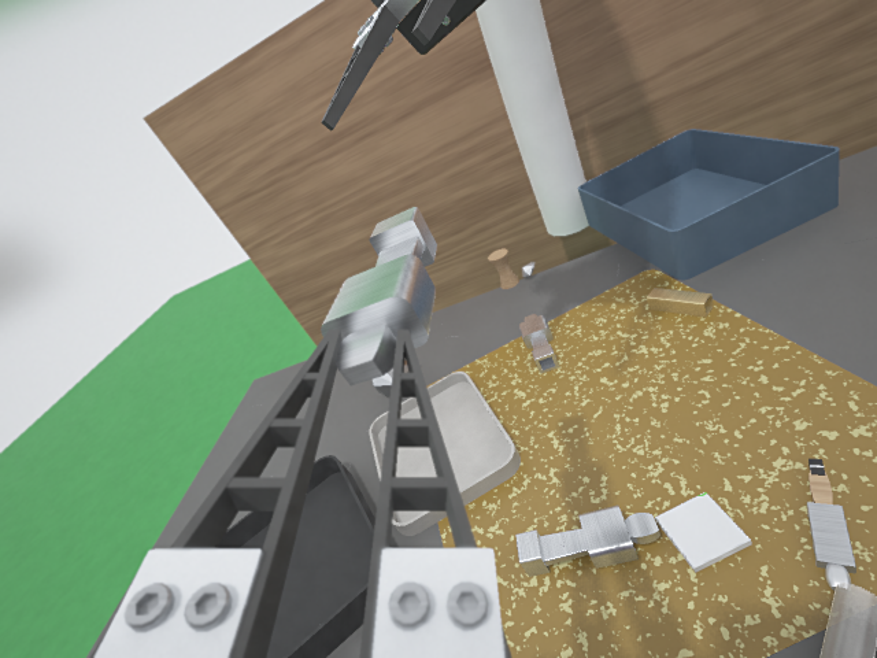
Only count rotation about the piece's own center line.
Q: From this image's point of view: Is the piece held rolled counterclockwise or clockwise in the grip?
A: counterclockwise
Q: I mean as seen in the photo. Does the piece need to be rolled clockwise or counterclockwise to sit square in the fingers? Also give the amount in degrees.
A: 26° clockwise
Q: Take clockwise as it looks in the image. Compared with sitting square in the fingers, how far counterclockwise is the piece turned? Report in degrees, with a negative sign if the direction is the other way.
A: 26
